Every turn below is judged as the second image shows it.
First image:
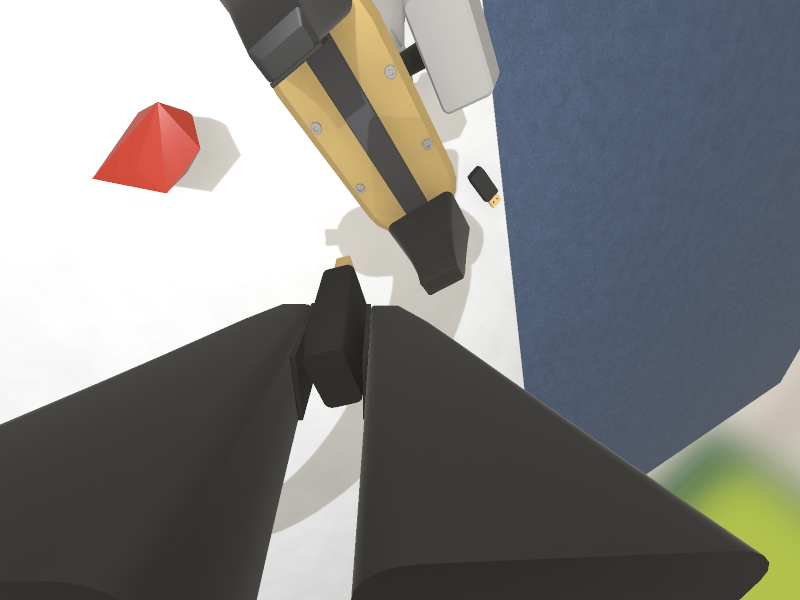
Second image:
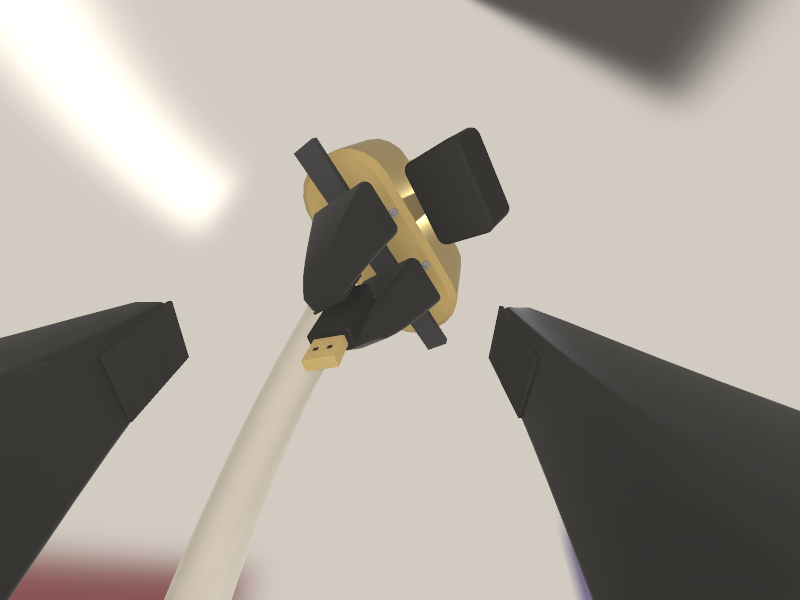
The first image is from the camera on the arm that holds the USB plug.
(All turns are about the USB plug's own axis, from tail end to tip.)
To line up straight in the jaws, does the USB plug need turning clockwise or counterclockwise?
Counterclockwise
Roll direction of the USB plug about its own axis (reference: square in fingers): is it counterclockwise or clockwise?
Clockwise
